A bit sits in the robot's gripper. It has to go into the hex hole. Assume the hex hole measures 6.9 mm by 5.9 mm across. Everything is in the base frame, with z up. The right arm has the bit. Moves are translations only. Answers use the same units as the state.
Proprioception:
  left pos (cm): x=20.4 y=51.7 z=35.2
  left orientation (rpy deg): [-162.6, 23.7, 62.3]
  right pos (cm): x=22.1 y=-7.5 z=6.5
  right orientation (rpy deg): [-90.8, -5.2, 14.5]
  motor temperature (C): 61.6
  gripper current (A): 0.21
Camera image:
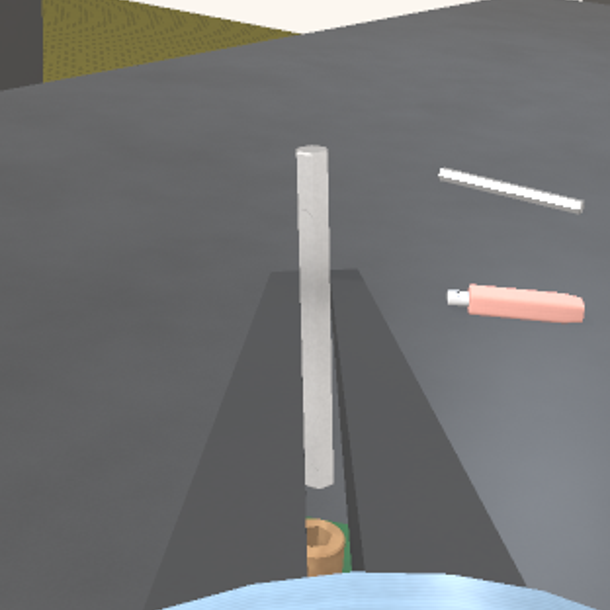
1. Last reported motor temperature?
61.6 C
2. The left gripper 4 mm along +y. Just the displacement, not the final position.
x=0.0 y=0.4 z=0.0
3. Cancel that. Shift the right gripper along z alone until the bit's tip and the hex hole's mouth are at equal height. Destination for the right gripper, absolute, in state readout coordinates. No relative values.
x=22.1 y=-7.5 z=5.6
